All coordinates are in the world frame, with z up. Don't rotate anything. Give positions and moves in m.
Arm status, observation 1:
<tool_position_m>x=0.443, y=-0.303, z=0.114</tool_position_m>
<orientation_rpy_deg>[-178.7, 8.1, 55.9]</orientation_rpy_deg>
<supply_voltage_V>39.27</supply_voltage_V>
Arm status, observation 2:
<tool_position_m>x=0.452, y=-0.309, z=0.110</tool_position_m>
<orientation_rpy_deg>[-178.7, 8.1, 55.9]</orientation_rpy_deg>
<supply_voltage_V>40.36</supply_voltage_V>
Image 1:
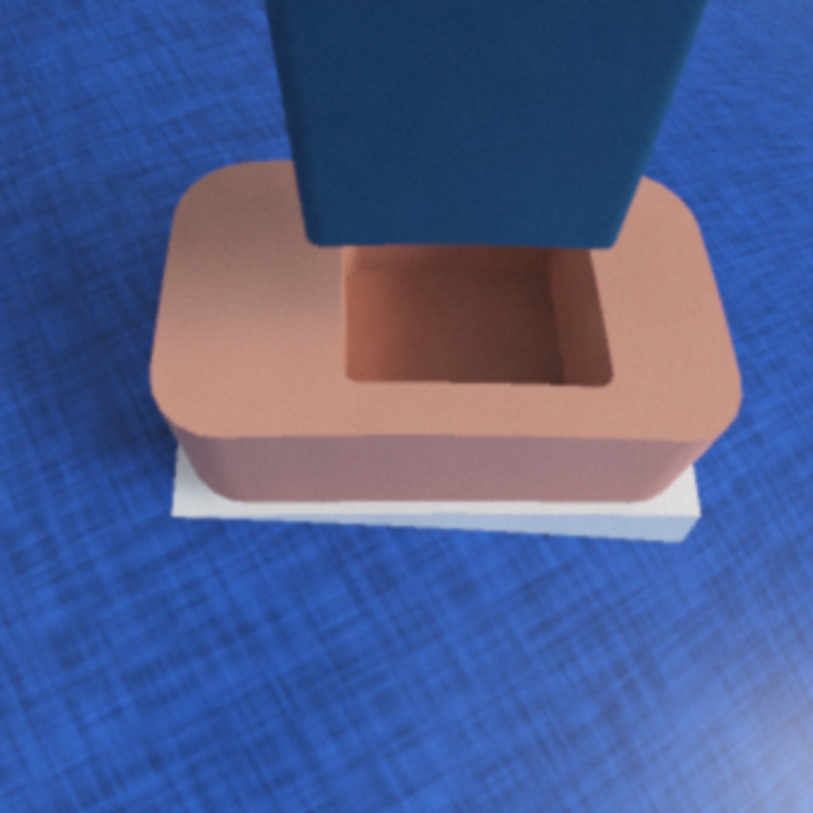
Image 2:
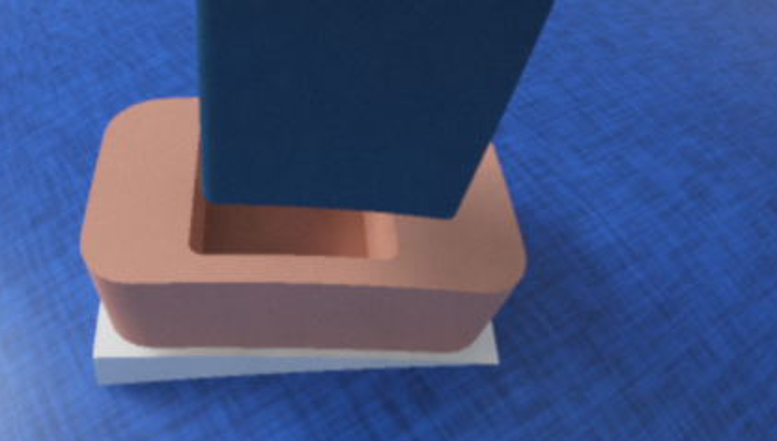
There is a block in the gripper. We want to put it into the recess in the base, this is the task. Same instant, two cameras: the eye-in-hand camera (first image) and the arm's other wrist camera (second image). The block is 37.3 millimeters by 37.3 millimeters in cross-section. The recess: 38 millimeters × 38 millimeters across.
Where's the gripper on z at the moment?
0.110 m
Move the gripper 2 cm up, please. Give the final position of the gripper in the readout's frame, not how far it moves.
x=0.452, y=-0.309, z=0.130
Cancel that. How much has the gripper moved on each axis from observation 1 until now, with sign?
x=0.009, y=-0.006, z=-0.004
